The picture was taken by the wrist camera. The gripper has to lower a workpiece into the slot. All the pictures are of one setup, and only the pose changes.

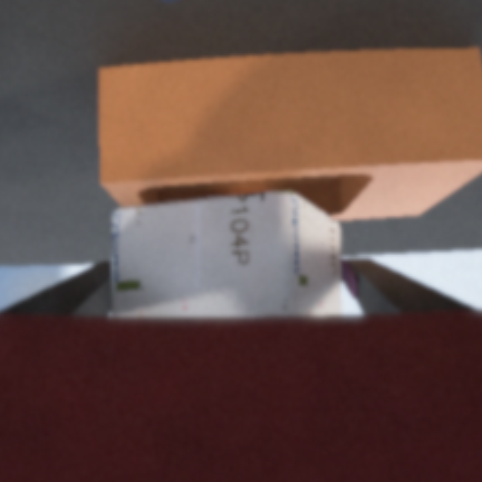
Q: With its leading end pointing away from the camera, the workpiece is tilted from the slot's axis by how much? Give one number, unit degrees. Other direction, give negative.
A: 1

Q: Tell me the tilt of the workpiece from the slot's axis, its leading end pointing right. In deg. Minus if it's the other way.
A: 3

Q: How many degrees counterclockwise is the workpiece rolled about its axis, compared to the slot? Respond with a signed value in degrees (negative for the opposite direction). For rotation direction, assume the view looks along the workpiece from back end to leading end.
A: 22

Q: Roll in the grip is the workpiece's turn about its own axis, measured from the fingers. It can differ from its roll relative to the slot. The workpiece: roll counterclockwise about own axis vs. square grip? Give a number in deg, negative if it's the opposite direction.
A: 22

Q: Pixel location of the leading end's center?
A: (233, 216)

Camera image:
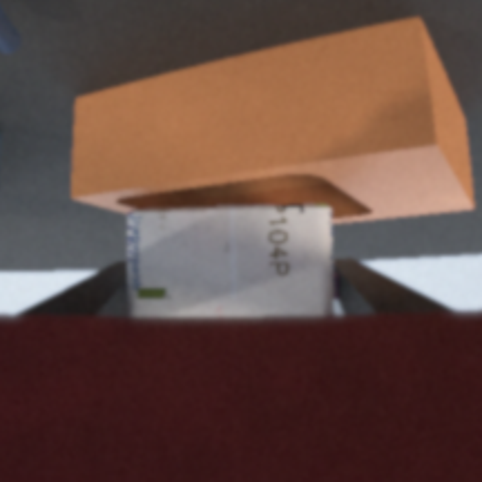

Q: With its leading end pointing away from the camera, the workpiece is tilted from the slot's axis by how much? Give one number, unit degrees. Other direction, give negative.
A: -4

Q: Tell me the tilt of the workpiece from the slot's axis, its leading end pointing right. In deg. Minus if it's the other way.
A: 0

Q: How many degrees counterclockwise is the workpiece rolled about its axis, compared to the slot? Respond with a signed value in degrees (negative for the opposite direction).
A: -23

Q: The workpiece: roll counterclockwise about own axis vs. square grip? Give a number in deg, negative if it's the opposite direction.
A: 4

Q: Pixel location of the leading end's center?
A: (234, 219)

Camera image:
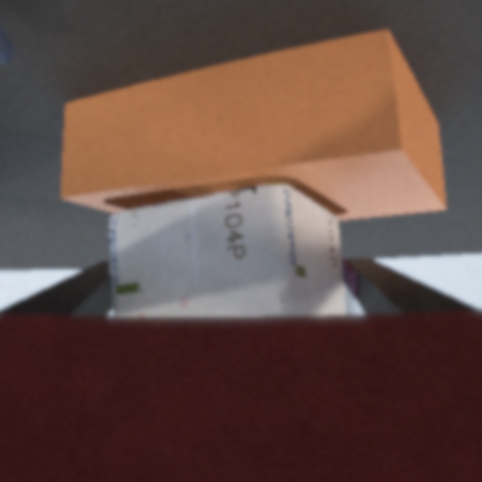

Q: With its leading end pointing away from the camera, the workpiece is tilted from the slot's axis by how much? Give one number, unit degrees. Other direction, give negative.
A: 2

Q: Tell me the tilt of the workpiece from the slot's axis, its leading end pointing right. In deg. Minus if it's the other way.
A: -3

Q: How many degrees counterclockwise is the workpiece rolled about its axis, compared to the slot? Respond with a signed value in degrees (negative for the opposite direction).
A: -2

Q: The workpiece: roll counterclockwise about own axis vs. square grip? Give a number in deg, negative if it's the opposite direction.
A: 24

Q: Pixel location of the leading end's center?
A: (229, 215)

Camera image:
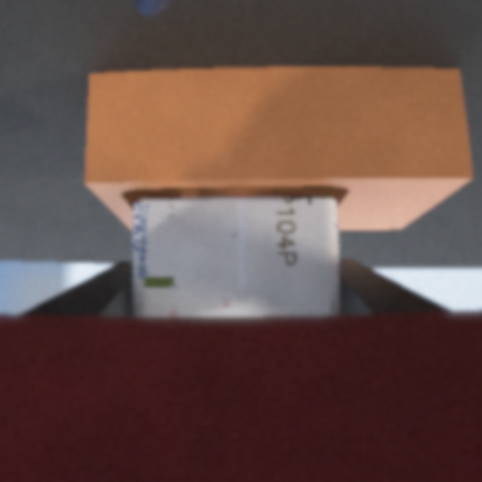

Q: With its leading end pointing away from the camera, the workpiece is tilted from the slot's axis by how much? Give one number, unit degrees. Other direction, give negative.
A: 0

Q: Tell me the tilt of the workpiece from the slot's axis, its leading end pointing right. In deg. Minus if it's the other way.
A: 0

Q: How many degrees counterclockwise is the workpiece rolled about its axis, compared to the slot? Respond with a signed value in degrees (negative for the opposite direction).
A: 0

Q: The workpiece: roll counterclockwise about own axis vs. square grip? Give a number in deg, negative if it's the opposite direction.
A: 0

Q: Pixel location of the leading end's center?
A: (235, 216)

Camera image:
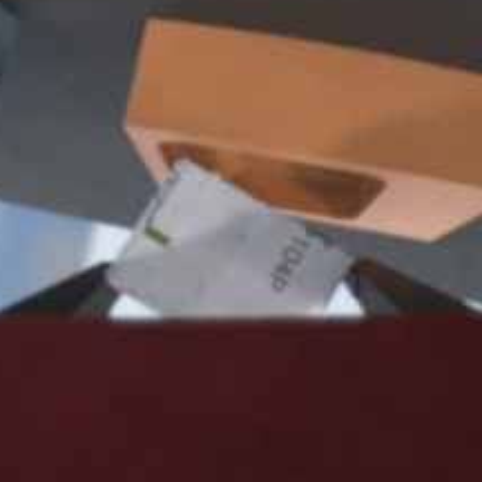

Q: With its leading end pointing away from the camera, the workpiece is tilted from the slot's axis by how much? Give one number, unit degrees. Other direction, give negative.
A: -1

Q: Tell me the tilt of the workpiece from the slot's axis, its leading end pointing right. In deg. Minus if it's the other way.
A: 21

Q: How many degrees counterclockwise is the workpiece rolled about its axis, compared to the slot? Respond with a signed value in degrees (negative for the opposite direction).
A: 5

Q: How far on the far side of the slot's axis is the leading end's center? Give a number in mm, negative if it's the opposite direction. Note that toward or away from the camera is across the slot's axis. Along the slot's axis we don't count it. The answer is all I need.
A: 4

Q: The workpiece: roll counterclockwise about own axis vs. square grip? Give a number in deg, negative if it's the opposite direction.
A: 6

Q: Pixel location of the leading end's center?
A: (270, 224)
